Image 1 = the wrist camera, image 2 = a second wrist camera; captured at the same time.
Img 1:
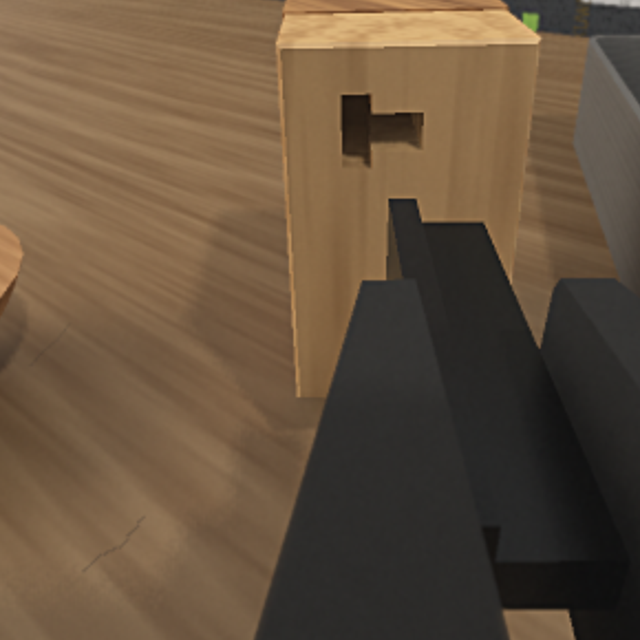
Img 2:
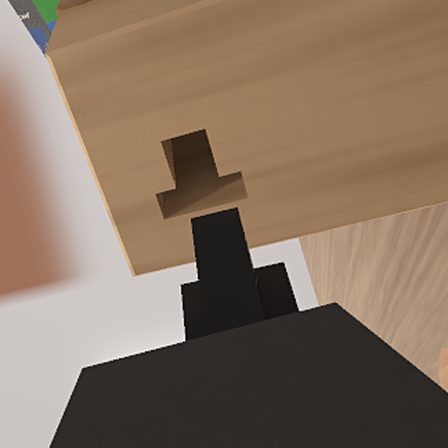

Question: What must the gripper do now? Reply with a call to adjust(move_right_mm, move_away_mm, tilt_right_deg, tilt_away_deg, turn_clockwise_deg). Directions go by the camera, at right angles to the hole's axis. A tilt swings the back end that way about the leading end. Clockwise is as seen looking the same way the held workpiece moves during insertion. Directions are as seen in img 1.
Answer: adjust(-3.2, -3.2, 0, 0, -1)
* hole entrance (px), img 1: (382, 132)
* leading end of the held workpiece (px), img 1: (434, 239)
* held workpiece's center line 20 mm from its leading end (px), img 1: (472, 374)
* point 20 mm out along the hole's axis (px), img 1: (395, 198)
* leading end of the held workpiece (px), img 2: (226, 255)
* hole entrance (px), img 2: (194, 173)
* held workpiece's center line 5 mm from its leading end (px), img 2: (232, 287)
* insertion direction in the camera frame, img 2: [0.08, -0.51, 0.85]
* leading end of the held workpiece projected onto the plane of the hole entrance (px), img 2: (204, 143)
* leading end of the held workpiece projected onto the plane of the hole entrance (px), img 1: (408, 147)
